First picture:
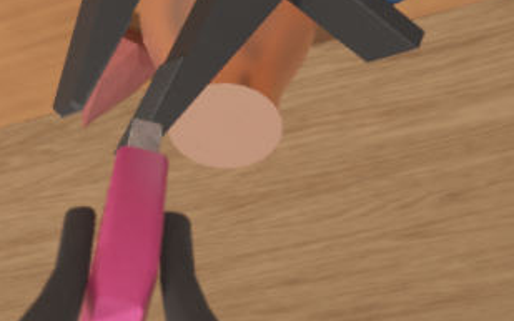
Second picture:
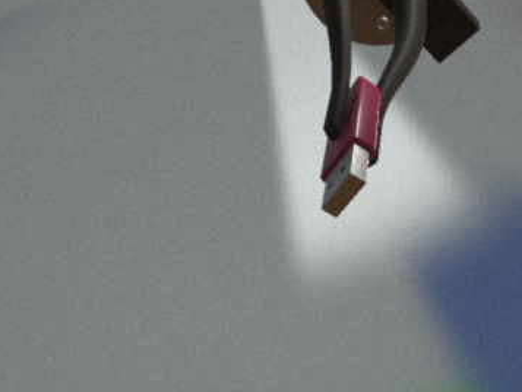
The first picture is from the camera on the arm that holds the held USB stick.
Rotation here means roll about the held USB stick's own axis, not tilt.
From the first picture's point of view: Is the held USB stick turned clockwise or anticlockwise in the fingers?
Clockwise

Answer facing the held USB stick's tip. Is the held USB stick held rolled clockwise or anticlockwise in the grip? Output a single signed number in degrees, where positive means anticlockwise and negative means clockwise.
10

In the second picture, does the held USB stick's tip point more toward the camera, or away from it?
Toward

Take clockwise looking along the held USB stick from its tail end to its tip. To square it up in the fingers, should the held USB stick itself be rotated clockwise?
No

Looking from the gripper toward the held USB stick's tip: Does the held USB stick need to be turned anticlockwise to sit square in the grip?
Yes
